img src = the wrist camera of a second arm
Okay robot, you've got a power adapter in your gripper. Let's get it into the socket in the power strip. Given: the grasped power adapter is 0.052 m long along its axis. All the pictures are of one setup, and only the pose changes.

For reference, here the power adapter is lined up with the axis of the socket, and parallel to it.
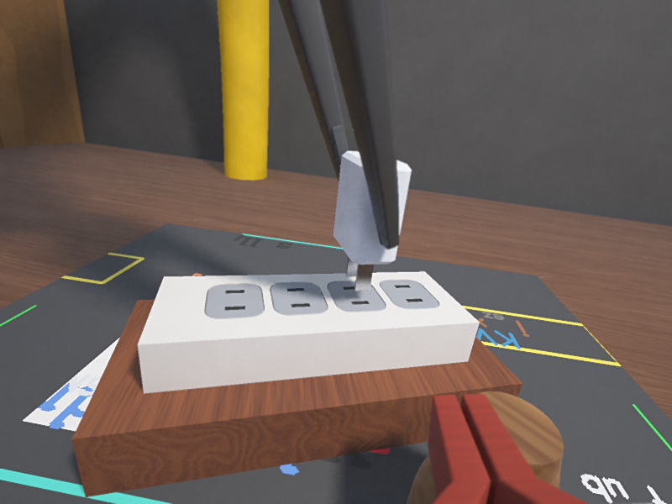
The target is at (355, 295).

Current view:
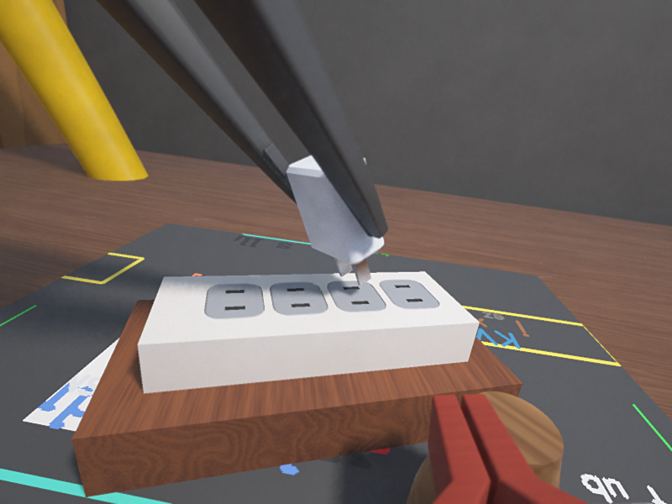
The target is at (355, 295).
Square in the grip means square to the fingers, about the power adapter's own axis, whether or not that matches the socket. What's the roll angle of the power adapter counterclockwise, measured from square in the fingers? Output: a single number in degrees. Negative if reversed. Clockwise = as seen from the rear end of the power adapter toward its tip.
0
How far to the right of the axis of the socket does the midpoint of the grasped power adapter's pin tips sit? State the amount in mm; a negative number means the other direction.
-1.1
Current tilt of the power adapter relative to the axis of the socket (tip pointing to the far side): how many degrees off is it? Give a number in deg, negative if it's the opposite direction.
9
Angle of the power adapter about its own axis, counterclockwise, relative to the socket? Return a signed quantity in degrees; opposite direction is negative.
22
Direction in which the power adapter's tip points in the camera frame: [0.26, 0.85, 0.46]

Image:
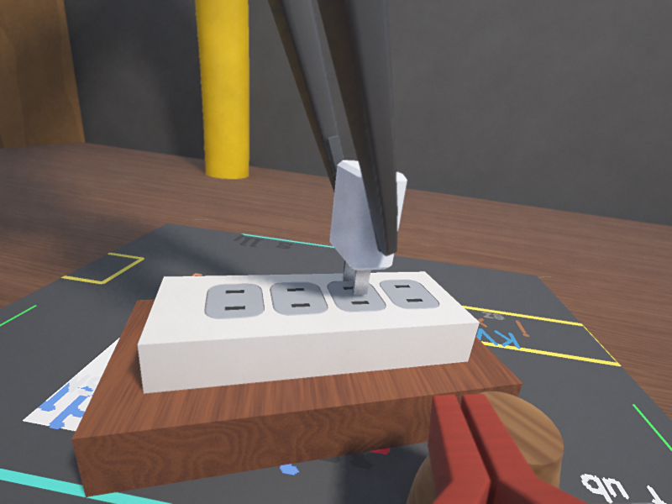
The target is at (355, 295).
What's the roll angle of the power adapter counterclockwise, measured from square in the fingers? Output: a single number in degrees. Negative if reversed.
1
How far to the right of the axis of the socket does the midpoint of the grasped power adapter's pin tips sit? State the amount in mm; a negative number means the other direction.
-1.1
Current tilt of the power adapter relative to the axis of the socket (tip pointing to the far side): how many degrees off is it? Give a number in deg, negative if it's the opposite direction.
0
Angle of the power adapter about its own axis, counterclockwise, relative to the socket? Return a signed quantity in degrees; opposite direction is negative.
4
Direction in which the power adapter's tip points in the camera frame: [-0.10, 0.92, 0.37]

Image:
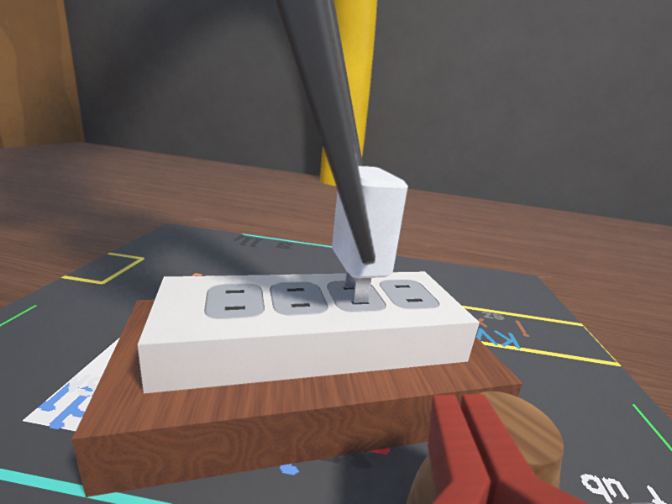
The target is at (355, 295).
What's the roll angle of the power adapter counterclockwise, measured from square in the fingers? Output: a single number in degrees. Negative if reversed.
19
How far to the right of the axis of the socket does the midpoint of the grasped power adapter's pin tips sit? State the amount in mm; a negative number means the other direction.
0.0
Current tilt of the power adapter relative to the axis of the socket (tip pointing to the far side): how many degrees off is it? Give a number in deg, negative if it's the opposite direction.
0
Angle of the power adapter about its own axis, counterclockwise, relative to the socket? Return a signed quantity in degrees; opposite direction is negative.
0
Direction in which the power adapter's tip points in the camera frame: [-0.10, 0.92, 0.38]

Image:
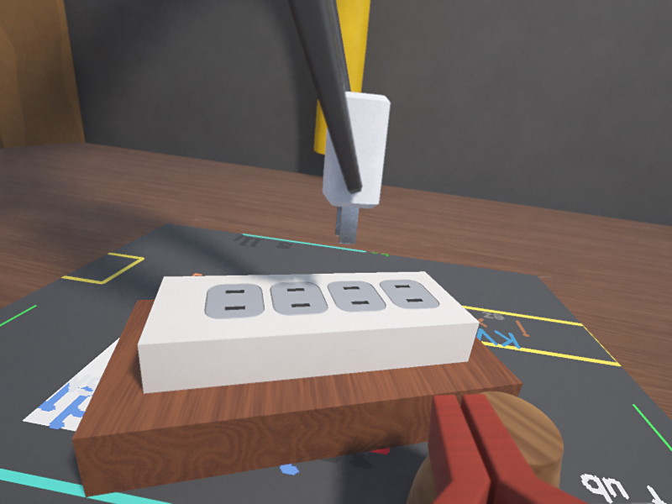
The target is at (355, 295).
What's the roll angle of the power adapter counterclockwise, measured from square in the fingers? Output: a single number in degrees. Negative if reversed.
10
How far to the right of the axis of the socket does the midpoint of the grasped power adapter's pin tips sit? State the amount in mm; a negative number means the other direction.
-7.4
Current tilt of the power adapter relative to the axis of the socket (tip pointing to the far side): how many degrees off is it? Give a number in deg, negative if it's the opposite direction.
-6
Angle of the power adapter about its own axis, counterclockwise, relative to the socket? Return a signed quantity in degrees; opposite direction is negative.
-9
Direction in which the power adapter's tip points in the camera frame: [-0.08, 0.96, 0.27]

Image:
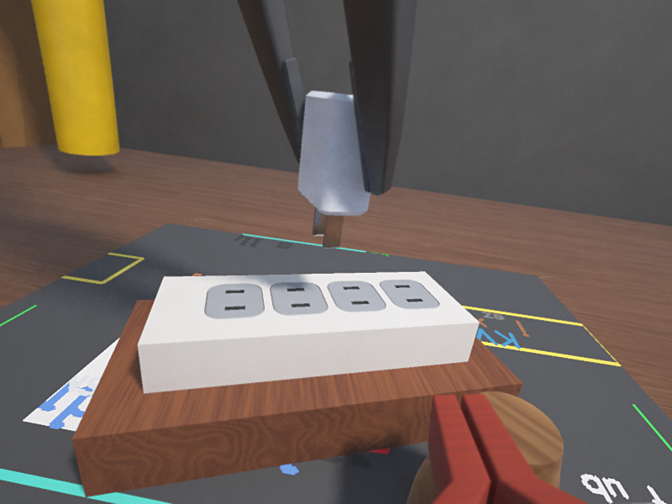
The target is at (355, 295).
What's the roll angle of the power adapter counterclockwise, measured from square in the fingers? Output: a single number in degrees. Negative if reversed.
-17
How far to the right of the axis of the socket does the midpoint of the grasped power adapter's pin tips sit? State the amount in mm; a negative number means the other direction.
-14.8
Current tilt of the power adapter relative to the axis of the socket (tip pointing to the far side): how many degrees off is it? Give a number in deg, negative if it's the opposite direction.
1
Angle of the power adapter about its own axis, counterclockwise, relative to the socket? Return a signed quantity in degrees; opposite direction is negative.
6
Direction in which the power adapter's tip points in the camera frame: [-0.13, 0.91, 0.39]

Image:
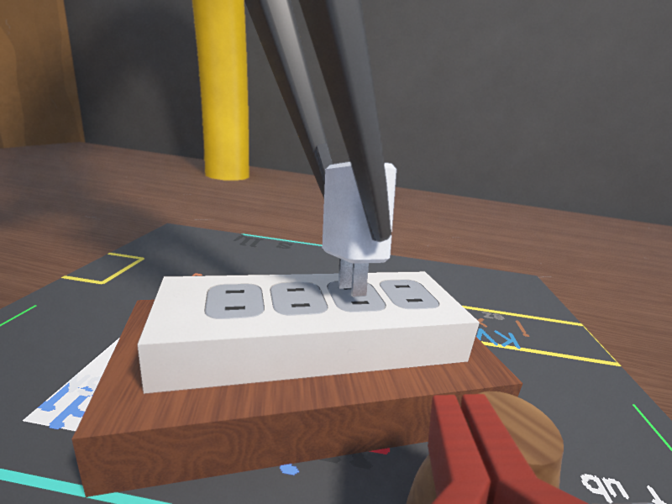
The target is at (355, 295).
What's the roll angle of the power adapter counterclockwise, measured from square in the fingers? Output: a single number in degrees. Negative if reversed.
5
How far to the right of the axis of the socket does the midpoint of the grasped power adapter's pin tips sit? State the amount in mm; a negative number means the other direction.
-1.8
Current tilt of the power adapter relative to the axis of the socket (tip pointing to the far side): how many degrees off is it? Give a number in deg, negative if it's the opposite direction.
-13
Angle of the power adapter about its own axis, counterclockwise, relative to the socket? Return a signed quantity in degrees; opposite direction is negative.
8
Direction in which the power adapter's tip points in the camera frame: [-0.05, 0.99, 0.15]

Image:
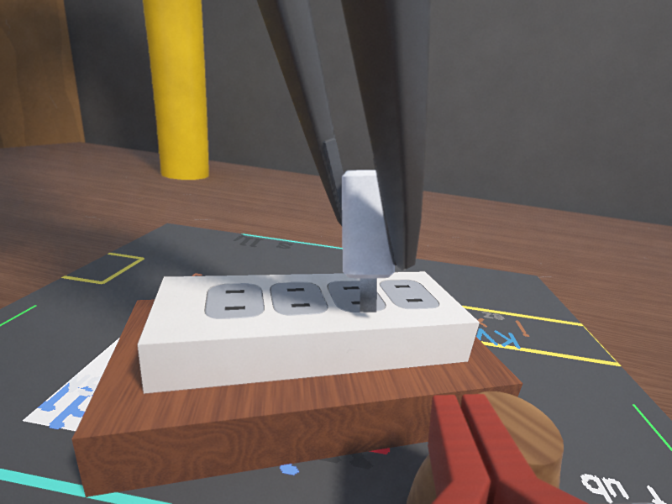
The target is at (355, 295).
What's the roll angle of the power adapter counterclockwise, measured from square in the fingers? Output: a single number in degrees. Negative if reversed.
-31
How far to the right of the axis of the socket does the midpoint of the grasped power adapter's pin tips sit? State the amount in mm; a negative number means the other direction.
5.9
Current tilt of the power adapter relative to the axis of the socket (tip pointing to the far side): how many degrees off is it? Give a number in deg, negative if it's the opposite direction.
-12
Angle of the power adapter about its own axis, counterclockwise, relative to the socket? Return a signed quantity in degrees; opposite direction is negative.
-20
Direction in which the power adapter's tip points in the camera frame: [0.01, 0.99, 0.16]
